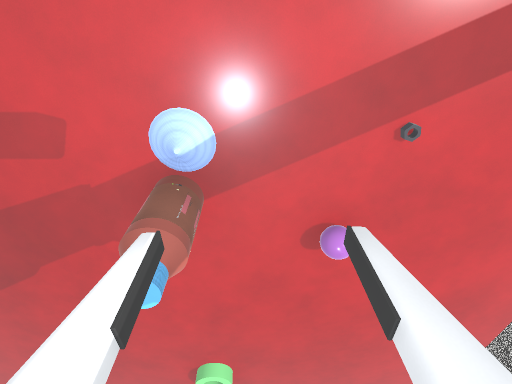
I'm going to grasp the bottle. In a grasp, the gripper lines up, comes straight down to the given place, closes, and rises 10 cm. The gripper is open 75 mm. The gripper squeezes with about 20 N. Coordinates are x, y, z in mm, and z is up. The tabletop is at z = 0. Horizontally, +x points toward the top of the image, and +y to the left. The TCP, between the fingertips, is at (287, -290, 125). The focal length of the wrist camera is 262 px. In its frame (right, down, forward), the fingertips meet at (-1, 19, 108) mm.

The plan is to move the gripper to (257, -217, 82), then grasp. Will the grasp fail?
Yes

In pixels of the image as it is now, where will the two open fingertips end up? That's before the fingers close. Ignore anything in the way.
(71, 230) and (195, 227)

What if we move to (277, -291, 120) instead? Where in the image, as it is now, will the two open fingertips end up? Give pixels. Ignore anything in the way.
(172, 247) and (339, 242)
